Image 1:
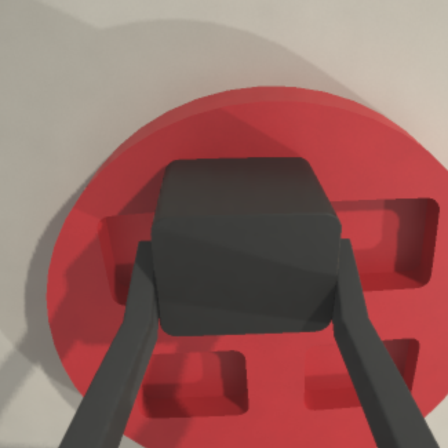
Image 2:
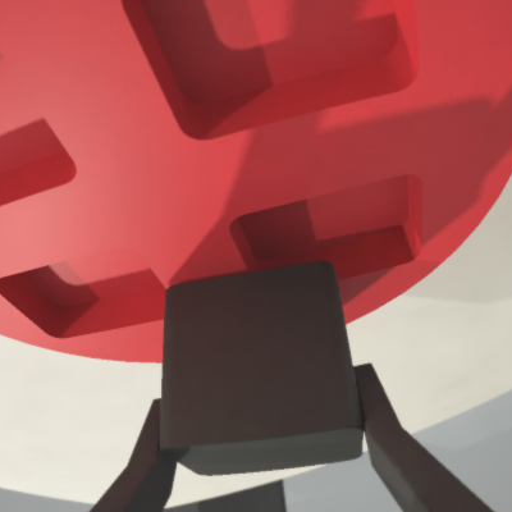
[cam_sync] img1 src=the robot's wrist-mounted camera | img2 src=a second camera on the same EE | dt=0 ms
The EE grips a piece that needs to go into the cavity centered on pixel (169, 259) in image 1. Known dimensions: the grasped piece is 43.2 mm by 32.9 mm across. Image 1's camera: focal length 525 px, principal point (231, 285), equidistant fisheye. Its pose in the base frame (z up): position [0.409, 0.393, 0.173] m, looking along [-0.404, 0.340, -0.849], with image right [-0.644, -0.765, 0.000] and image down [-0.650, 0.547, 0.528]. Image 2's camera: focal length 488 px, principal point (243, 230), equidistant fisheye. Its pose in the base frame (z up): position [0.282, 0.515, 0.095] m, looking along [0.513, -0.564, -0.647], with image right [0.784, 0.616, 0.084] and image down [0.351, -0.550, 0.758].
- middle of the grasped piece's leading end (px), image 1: (238, 208)
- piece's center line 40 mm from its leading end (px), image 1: (246, 276)
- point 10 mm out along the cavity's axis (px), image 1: (166, 275)
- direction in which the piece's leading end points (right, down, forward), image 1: [-0.04, -0.53, 0.85]
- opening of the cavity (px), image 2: (334, 241)
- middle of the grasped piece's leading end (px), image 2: (258, 305)
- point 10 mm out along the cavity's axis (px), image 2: (342, 276)
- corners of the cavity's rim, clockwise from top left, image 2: (223, 219), (422, 170), (421, 259), (261, 298)
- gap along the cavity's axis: 2.1 mm
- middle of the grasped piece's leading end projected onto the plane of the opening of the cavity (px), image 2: (257, 299)
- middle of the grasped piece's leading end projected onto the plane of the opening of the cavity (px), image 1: (238, 206)
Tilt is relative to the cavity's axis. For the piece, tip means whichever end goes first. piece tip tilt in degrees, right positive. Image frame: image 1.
-2.1
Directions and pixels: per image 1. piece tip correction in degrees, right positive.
2.1
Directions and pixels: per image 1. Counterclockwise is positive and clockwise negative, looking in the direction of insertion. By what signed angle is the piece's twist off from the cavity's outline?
-3.3°
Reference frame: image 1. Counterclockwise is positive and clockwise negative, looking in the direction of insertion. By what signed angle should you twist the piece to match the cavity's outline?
+3.3°
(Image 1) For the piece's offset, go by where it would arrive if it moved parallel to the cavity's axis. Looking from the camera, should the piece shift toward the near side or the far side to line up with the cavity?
Far side
